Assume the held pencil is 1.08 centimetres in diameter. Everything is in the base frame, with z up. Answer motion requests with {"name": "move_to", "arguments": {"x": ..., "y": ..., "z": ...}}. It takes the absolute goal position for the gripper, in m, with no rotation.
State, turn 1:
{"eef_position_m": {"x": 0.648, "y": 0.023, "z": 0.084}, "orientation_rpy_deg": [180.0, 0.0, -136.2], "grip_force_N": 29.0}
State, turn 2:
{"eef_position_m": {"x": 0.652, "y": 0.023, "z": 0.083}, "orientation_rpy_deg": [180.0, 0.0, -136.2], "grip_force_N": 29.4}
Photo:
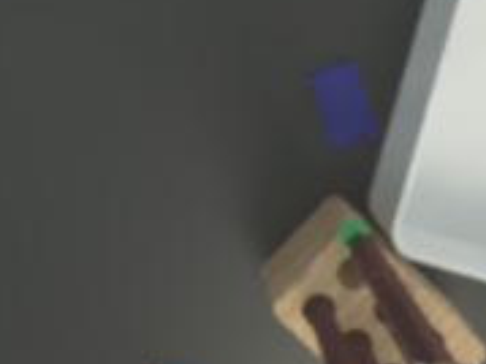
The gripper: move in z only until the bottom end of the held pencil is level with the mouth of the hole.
{"name": "move_to", "arguments": {"x": 0.652, "y": 0.023, "z": 0.081}}
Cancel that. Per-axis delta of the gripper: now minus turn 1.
{"x": 0.004, "y": 0.000, "z": -0.001}
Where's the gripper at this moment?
{"x": 0.652, "y": 0.023, "z": 0.083}
